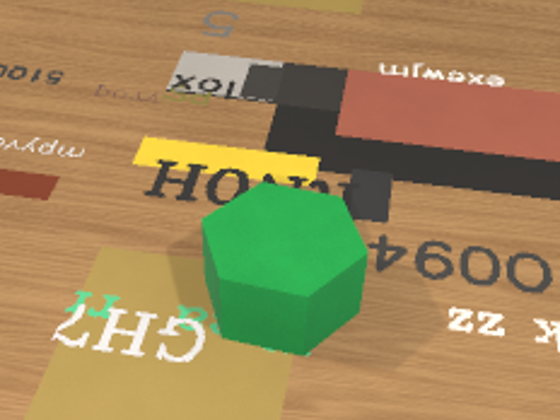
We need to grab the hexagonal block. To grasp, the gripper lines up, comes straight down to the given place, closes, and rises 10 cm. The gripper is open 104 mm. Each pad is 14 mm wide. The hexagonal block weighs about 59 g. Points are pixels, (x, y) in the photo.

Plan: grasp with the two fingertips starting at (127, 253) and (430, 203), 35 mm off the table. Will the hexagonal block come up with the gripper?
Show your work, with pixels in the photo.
Way in: clear.
Between the pads: nothing. They close 5 mm short of it.
Answer: No
